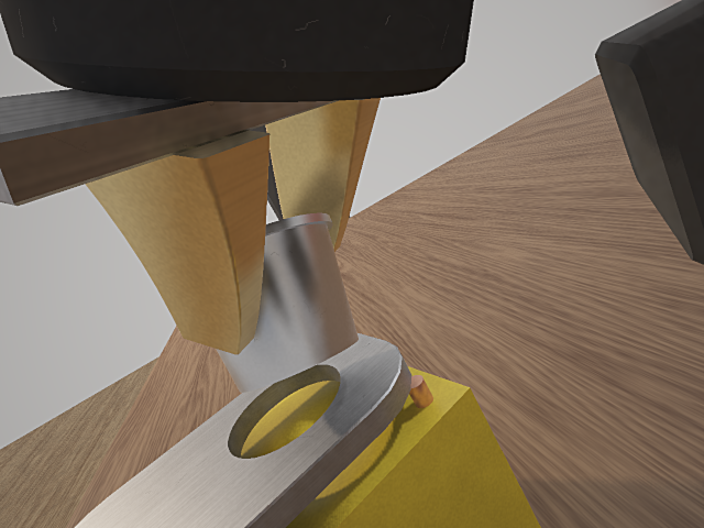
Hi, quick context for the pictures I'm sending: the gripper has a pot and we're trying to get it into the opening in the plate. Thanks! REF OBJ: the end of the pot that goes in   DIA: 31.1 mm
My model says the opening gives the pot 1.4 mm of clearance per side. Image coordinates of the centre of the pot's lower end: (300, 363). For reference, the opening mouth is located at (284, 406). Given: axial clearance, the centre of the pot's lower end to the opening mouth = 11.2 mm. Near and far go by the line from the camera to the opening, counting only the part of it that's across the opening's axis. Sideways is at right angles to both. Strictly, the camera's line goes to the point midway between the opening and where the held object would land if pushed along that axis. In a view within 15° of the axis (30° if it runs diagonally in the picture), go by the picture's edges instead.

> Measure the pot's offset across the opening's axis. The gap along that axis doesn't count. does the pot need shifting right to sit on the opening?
no

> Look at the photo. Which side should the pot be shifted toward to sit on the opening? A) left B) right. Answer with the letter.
A

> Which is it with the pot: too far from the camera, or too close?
Too close to the camera, 8.8 mm.

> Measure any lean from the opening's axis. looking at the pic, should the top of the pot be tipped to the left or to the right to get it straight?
left

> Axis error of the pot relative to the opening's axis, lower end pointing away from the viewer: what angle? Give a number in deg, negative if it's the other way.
-16.0

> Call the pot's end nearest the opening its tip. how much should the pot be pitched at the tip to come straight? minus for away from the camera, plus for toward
-16.0°
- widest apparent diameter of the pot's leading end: 130 px
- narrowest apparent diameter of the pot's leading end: 14 px
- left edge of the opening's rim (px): (228, 446)
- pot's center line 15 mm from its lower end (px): (277, 306)
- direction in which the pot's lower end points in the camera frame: [0.39, 0.92, -0.06]
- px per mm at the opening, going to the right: 3.9
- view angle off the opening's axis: 64.0 degrees
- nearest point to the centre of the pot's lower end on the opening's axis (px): (262, 373)
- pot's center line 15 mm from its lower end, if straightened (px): (269, 313)
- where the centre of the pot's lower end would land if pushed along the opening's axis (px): (322, 398)
